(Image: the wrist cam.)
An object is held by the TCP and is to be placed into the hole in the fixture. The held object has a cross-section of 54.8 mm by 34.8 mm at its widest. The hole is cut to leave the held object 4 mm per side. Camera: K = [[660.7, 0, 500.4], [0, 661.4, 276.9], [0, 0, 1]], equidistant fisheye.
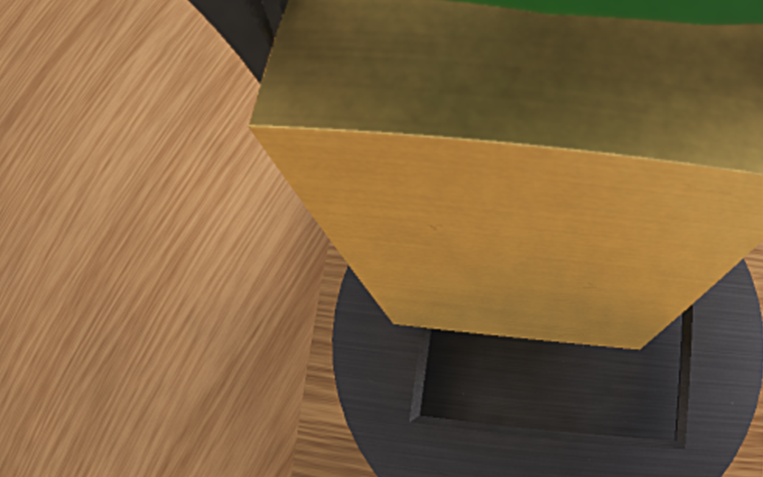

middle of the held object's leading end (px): (524,262)
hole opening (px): (558,342)
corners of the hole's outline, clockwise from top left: (441,245), (686,271), (677,440), (418,415)
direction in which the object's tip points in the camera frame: [0.00, 0.28, 0.96]
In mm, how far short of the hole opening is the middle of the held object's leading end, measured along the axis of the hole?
Can't tell exactly when looking along the axis: roughly 3 to 20 mm. A look from the side would settle it.
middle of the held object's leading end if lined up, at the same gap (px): (563,329)
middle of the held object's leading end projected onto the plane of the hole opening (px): (522,280)
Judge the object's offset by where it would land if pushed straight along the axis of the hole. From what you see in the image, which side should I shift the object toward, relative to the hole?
The right
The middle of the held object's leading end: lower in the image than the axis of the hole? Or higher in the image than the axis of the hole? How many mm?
15.6 mm higher
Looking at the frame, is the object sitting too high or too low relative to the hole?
Too high
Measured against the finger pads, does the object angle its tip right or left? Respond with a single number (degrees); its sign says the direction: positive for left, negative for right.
0.0
